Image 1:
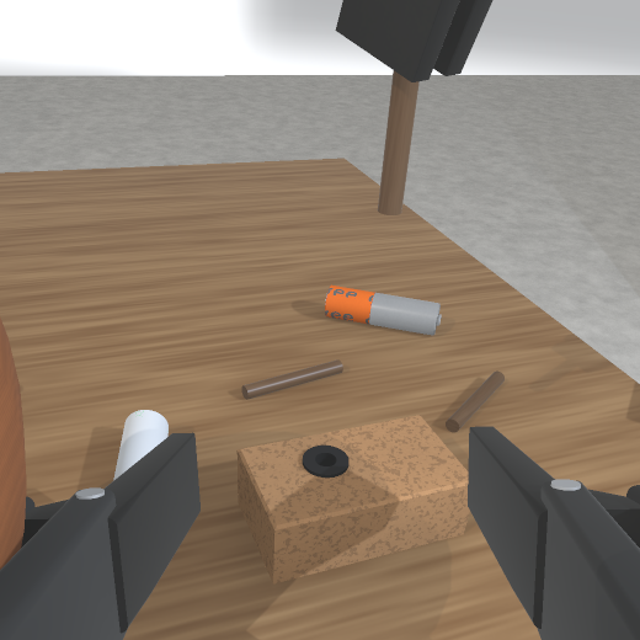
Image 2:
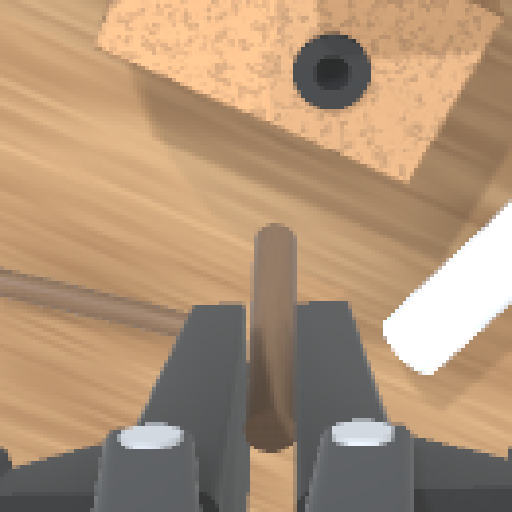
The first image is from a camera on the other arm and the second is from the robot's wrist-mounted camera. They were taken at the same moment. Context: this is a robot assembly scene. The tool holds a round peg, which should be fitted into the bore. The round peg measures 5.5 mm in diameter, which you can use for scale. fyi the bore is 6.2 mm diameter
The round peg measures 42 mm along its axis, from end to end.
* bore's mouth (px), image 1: (325, 459)
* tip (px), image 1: (389, 211)
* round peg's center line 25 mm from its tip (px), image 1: (404, 88)
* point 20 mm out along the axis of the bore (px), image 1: (330, 401)
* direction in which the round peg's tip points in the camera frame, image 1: [-0.06, 0.79, 0.61]
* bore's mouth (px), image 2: (332, 73)
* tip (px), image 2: (275, 242)
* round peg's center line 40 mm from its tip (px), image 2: (271, 419)
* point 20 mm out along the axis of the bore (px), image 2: (334, 120)
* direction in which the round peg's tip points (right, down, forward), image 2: [0.03, -0.52, 0.85]
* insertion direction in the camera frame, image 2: [0.03, -0.52, 0.85]
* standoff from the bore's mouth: 70.9 mm
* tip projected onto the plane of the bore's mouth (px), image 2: (280, 45)
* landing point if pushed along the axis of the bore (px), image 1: (358, 454)
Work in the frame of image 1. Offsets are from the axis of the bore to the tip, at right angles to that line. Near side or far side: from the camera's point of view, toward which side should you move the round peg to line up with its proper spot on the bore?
Near side
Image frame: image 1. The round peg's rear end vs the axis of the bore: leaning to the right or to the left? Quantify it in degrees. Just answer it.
0°
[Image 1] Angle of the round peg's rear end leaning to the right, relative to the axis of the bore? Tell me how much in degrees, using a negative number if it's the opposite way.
0
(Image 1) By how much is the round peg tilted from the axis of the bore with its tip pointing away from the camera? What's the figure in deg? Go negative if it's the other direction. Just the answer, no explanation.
0
